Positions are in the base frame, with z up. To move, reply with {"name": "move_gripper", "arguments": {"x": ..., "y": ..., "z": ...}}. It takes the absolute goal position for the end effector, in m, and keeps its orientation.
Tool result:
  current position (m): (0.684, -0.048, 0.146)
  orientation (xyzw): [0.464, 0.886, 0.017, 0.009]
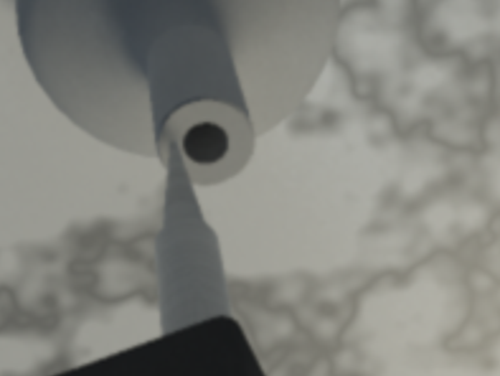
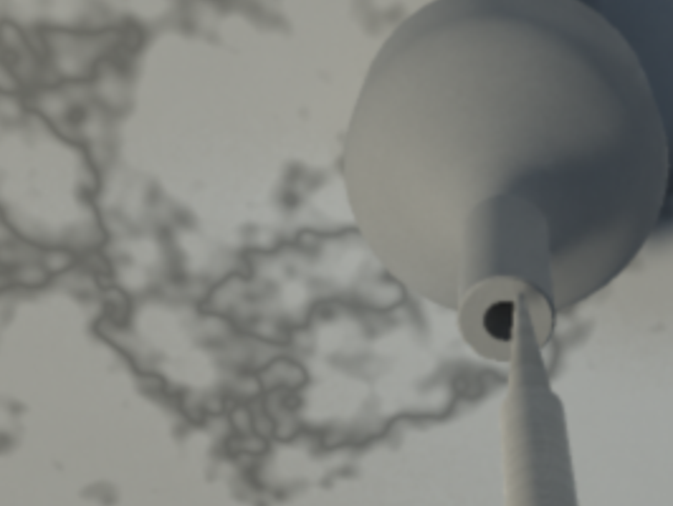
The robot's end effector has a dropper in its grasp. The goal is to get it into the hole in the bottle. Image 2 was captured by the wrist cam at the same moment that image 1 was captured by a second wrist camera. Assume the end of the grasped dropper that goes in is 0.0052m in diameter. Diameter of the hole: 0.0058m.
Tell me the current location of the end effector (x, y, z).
(0.684, -0.048, 0.146)
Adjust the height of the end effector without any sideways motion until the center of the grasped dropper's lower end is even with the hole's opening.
{"name": "move_gripper", "arguments": {"x": 0.684, "y": -0.048, "z": 0.146}}
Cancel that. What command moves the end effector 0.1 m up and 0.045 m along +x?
{"name": "move_gripper", "arguments": {"x": 0.729, "y": -0.048, "z": 0.246}}
